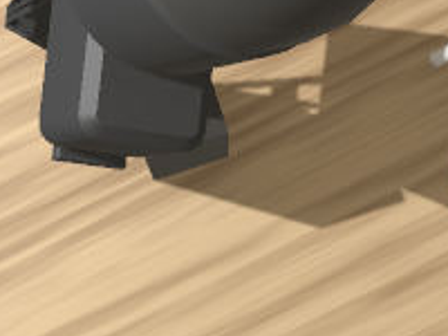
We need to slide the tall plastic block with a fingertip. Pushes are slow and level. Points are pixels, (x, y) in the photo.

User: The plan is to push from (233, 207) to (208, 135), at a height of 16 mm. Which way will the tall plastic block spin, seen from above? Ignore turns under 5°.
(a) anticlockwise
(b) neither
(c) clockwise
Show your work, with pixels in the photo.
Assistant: In the photo, it goes mostly up.
The center of mass is at (178, 123). Projected to the push's height, it's at (180, 132).
The push's line passes right of the center of mass.
Pushing up, right of the center of mass, turns it counterclockwise.
Answer: a
